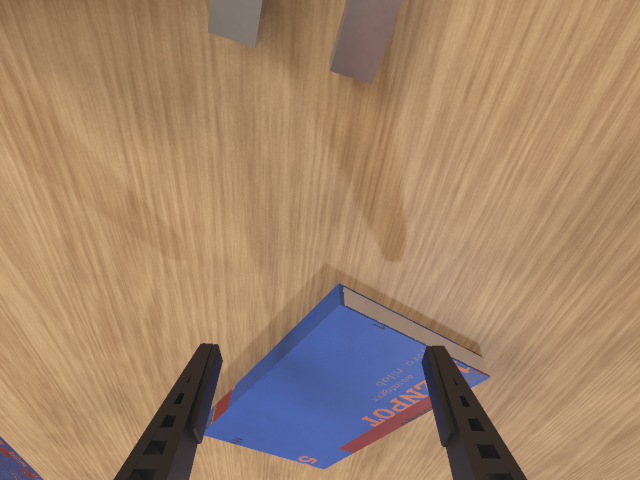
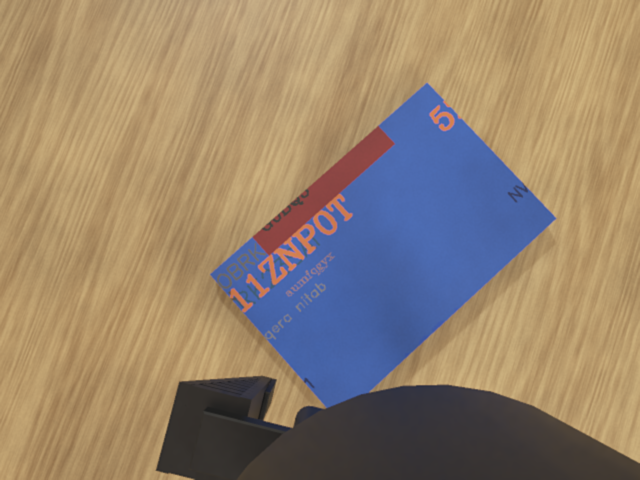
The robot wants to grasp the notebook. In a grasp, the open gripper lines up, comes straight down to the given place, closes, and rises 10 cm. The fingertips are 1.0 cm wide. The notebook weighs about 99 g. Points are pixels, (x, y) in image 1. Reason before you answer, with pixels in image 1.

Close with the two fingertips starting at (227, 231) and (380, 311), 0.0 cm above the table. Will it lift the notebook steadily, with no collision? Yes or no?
Way in: a finger hits the notebook at (389, 328).
Answer: No
